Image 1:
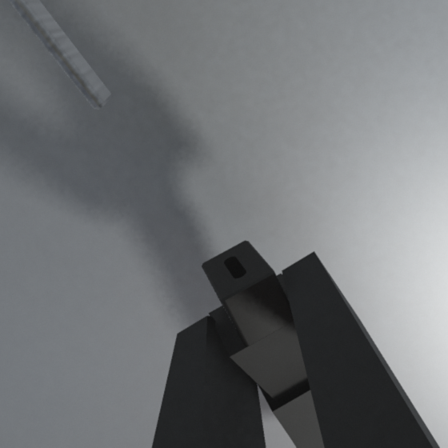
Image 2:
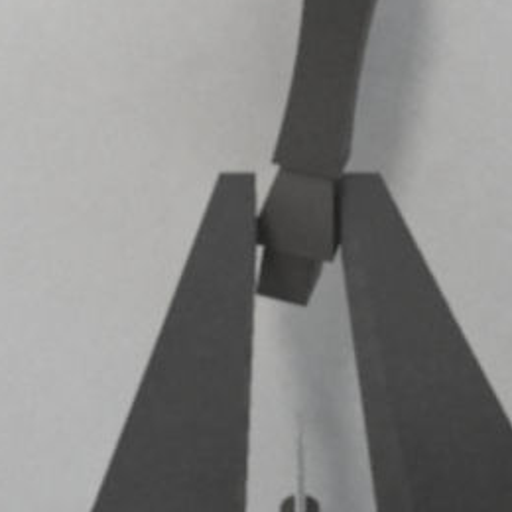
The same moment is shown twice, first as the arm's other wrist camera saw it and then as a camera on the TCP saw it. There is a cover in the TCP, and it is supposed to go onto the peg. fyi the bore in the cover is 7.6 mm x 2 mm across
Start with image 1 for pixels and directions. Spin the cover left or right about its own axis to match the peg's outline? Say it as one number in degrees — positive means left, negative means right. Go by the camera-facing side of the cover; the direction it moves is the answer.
+12.7
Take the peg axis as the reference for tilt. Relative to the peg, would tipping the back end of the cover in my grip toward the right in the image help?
Yes
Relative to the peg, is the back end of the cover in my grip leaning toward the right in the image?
No
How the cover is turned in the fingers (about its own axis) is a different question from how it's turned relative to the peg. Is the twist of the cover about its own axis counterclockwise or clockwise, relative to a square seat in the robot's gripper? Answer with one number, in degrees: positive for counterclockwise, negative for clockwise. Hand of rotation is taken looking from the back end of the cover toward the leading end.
-12.6
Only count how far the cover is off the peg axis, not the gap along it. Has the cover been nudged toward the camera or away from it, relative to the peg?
Toward it
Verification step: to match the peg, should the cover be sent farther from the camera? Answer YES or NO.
YES
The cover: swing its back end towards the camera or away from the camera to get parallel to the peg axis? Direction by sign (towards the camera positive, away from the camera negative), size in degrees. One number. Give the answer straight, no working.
+4.0
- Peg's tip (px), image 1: (104, 103)
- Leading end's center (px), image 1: (234, 267)
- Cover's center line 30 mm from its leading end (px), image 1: (310, 414)
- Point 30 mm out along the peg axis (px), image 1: (231, 266)
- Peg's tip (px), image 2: (298, 422)
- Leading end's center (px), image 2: (289, 283)
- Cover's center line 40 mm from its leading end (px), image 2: (334, 36)
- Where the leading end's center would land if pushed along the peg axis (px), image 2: (292, 433)
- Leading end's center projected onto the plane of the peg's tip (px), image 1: (107, 103)
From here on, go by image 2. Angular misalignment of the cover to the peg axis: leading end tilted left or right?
Left
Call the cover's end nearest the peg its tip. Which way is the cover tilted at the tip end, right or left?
Left
